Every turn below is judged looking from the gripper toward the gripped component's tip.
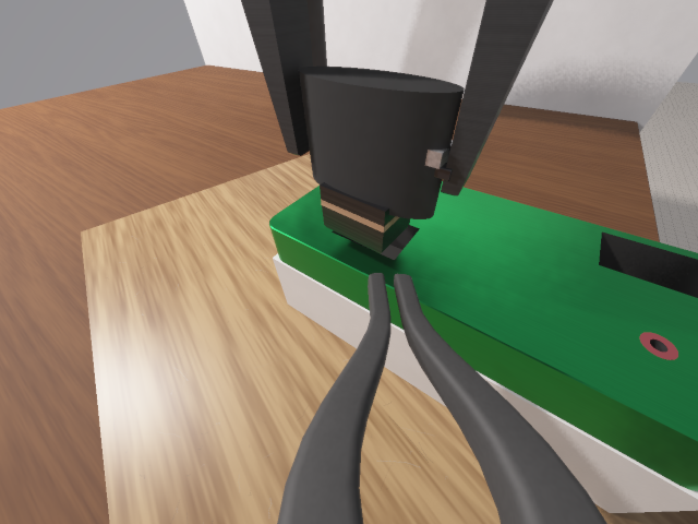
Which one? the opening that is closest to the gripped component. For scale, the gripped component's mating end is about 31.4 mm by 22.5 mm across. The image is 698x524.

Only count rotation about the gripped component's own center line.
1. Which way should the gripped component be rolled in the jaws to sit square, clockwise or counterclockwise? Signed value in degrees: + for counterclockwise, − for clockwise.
7

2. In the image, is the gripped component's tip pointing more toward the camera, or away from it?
Away
